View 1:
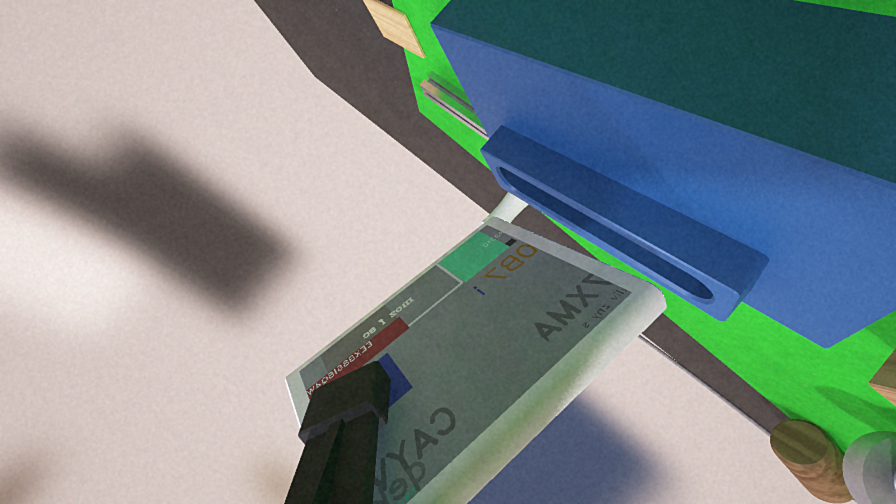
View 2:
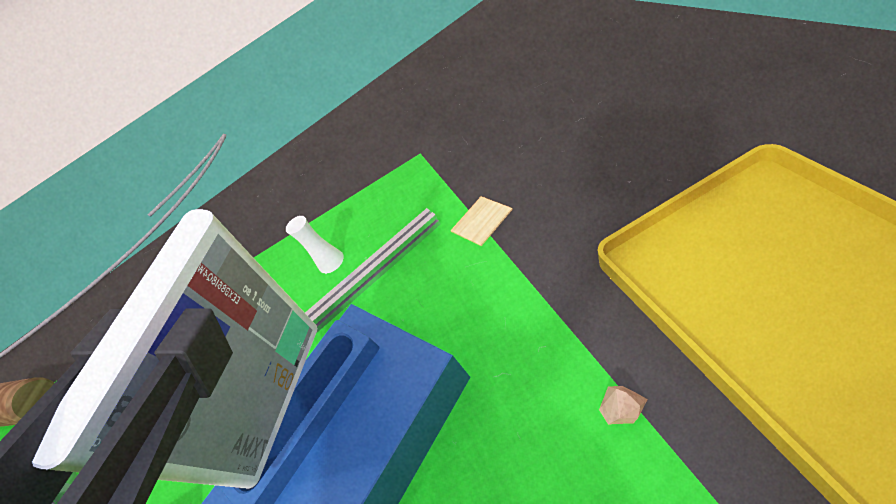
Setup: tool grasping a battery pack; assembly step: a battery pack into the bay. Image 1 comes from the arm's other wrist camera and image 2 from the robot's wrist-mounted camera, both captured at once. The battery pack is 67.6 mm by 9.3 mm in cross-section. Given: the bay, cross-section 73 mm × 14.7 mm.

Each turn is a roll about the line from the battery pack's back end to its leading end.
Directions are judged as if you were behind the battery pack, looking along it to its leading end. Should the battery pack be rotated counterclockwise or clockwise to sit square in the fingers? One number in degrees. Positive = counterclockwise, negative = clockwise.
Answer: 12
